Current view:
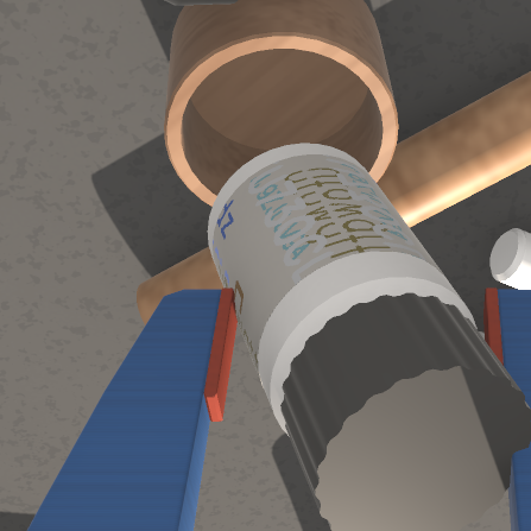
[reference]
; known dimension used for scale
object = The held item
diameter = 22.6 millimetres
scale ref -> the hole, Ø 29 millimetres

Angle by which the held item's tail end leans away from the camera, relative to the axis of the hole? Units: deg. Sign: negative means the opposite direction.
-9
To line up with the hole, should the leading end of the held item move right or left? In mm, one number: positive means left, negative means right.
0.4
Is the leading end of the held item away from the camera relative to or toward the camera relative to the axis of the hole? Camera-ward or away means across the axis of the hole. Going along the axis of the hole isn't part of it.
Toward
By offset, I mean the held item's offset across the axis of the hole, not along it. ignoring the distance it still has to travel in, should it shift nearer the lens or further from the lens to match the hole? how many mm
further from the lens, 1.1 mm
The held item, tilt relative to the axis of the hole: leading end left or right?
Left
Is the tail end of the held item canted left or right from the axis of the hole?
Right
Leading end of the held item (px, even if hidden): [292, 216]
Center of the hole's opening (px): [283, 136]
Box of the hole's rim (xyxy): [181, 49, 382, 214]
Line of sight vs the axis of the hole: 35°
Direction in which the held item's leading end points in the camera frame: [-0.35, -0.47, 0.81]
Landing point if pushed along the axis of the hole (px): [285, 130]
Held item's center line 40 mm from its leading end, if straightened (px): [311, 471]
